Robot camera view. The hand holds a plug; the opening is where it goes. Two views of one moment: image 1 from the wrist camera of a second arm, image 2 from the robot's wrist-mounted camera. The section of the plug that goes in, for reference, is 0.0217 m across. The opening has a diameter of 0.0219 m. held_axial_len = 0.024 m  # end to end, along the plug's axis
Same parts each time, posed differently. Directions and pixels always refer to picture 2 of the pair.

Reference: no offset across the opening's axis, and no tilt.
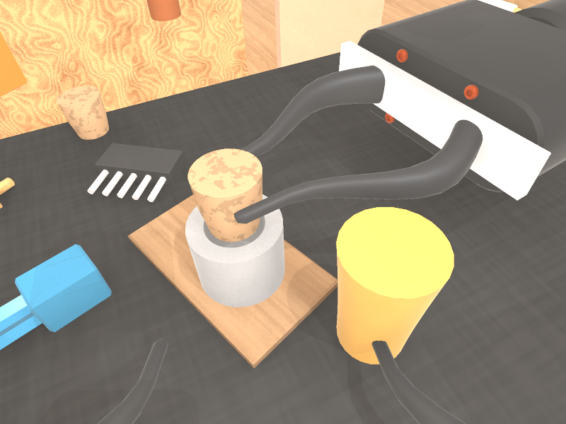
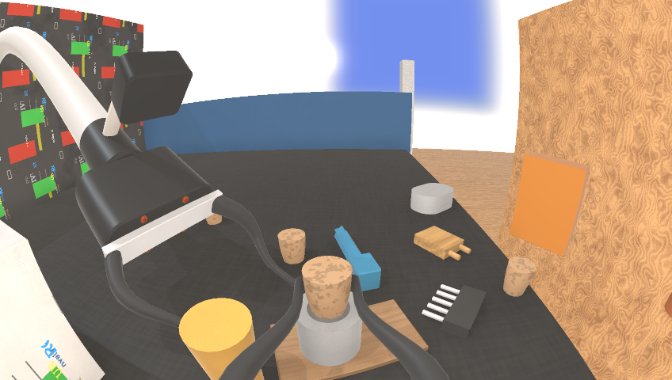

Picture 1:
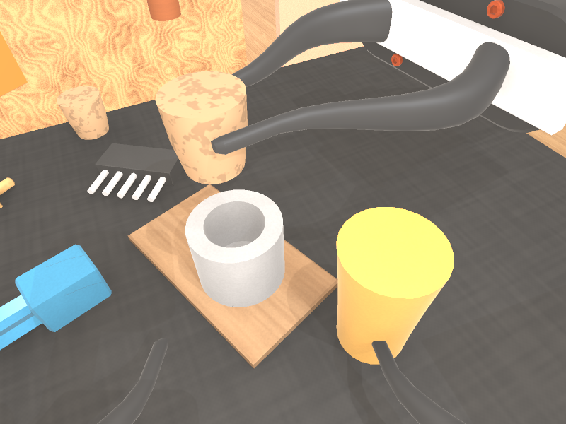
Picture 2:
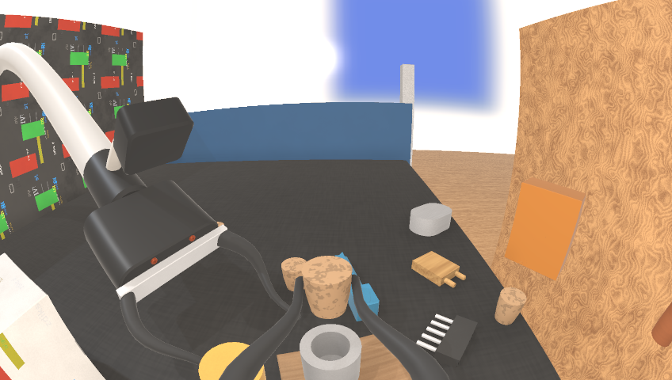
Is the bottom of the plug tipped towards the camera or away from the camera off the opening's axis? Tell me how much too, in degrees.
0°
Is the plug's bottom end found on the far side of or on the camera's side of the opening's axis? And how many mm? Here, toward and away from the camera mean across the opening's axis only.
2.8 mm to the far side
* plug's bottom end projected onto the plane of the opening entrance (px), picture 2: [329, 341]
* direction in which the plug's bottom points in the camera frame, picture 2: [0.01, 0.95, 0.33]

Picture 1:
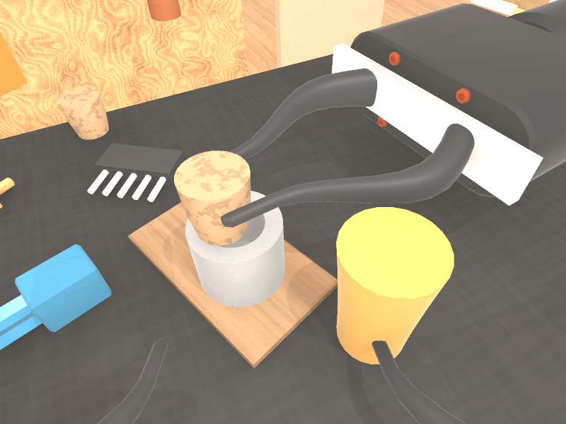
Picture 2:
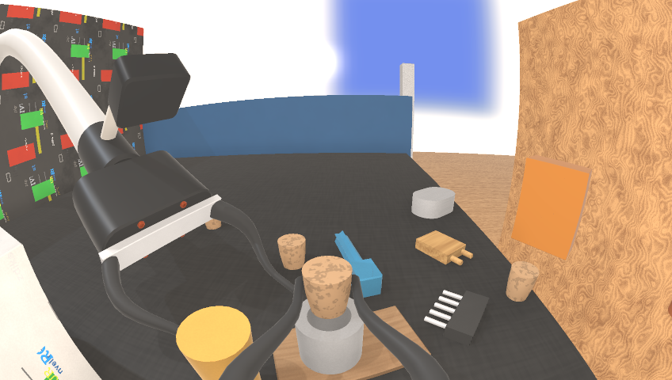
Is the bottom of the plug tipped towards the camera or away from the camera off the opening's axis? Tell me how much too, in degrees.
1° away
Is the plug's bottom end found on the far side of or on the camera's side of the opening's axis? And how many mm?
4.6 mm to the far side
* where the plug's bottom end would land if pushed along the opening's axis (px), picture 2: [328, 309]
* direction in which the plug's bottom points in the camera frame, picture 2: [0.01, 0.95, 0.33]
